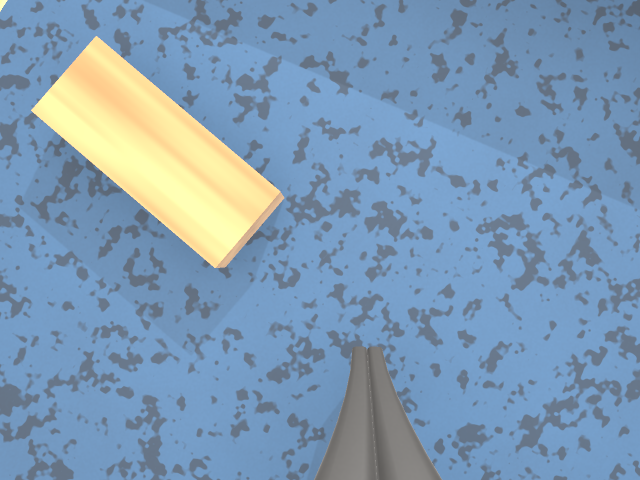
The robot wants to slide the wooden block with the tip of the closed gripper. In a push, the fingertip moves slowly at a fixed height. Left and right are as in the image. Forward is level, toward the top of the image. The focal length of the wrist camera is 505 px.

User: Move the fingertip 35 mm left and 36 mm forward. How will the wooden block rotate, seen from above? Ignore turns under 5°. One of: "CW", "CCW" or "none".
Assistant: none
